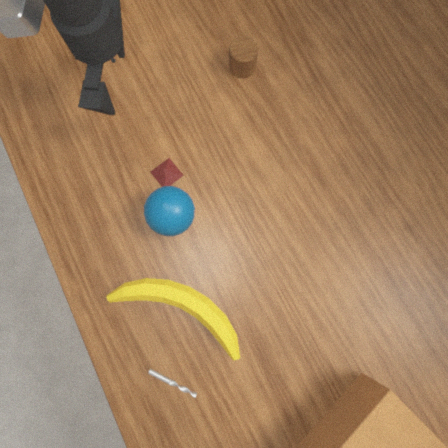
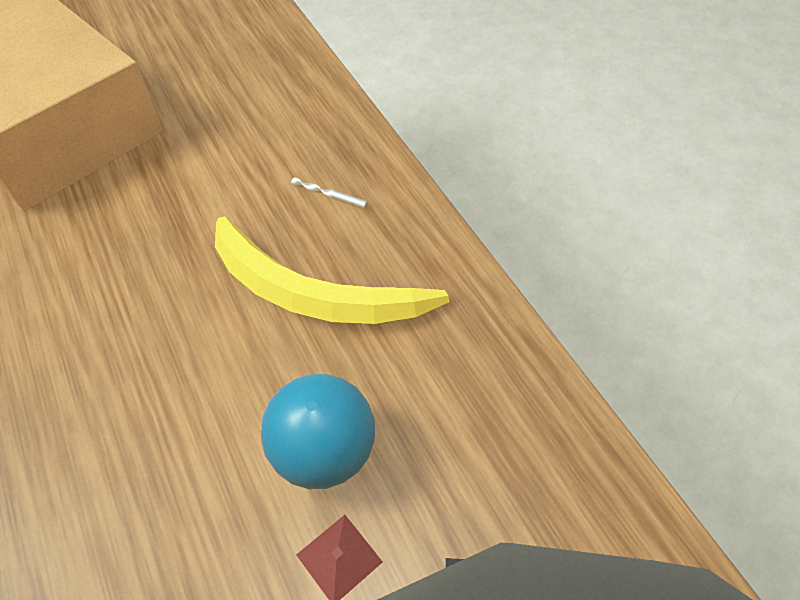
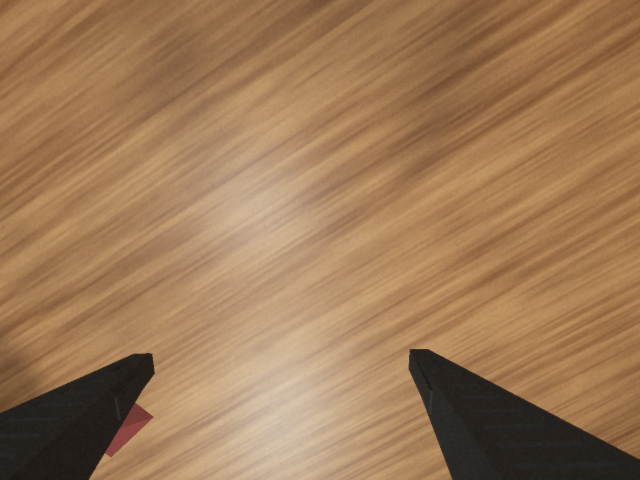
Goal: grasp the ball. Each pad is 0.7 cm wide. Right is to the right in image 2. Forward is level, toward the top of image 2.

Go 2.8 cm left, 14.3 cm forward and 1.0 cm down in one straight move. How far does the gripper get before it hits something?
All the way
